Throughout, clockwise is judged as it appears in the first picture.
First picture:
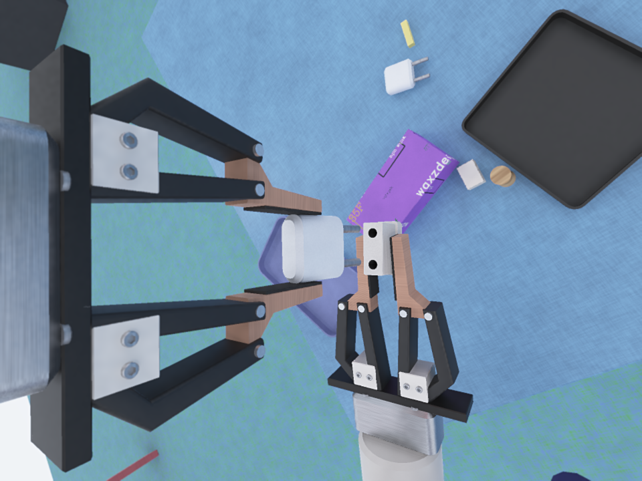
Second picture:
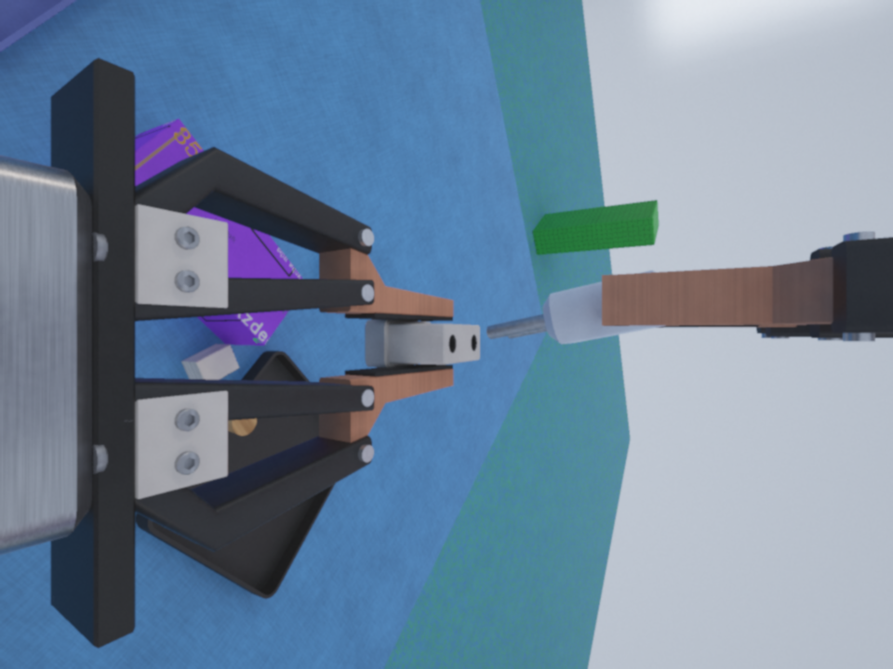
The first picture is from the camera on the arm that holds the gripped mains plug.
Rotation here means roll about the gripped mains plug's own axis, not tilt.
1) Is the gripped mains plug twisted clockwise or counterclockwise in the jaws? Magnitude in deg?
0 deg
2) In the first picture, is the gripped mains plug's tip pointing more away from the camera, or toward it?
Away
